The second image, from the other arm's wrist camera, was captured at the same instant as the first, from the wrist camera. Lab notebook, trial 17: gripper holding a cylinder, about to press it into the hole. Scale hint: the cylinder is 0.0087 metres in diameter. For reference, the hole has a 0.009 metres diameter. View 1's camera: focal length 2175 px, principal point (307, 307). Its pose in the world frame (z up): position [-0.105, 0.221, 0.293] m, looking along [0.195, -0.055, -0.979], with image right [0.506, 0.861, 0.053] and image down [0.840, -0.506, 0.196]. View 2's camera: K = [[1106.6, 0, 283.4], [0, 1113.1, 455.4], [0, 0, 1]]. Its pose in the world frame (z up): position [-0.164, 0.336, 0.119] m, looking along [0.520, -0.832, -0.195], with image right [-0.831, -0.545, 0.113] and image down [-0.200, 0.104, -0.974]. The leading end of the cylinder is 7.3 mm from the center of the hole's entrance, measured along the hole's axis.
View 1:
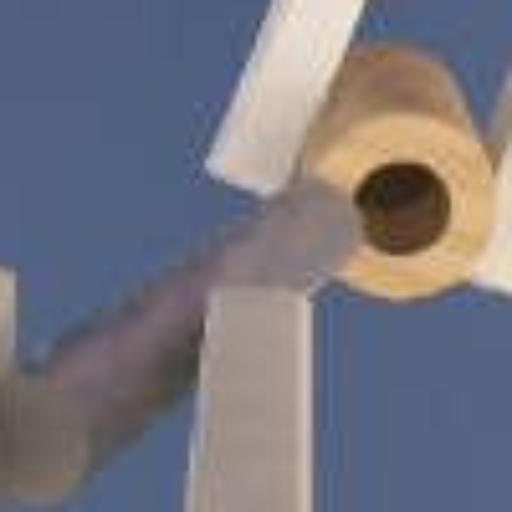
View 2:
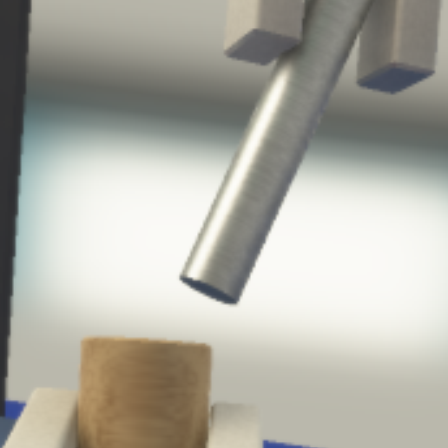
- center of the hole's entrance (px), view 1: (401, 209)
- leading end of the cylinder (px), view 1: (315, 226)
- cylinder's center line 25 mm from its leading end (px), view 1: (205, 307)
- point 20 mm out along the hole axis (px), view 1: (421, 284)
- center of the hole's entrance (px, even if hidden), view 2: (147, 341)
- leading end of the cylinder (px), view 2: (208, 291)
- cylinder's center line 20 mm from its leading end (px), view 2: (268, 157)
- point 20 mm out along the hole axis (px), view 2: (155, 187)
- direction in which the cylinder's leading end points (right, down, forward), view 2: [-0.40, 0.91, -0.08]
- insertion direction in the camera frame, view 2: [-0.06, 1.00, 0.05]
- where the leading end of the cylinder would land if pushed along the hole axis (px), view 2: (205, 345)
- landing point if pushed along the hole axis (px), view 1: (312, 200)
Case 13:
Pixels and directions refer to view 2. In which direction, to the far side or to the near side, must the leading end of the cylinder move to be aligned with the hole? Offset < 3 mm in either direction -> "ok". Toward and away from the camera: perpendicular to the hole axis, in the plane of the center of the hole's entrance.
ok
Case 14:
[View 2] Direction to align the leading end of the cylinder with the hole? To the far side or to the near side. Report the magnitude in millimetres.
near side, 2.2 mm
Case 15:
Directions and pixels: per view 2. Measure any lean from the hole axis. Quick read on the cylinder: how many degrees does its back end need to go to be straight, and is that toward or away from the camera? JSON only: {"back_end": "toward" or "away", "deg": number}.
{"back_end": "toward", "deg": 6}
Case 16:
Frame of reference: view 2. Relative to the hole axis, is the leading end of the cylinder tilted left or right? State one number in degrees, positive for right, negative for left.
-21
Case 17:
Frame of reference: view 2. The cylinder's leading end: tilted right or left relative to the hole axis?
left
